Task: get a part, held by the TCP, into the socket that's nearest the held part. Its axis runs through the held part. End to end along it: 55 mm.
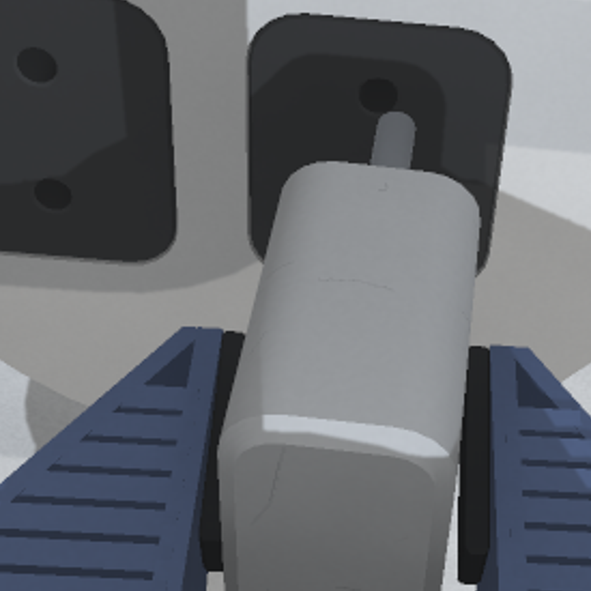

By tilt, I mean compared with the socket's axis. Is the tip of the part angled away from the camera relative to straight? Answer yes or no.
no
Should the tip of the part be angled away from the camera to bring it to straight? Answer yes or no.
yes
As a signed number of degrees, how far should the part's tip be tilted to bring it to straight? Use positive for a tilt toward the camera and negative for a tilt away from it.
-4°
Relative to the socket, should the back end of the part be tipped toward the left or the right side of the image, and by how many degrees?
Toward the right side, 2 degrees
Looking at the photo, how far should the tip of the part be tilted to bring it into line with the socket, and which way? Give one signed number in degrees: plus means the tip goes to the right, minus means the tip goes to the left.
-2°
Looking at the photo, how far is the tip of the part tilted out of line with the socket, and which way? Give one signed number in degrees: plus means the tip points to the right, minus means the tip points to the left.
2°
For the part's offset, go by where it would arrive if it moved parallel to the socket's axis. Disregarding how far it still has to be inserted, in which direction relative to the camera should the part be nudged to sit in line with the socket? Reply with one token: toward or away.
away
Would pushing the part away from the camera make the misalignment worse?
No
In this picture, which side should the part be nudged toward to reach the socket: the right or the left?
It should be nudged toward the left.
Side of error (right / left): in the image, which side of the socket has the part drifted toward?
Right
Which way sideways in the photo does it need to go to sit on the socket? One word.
left
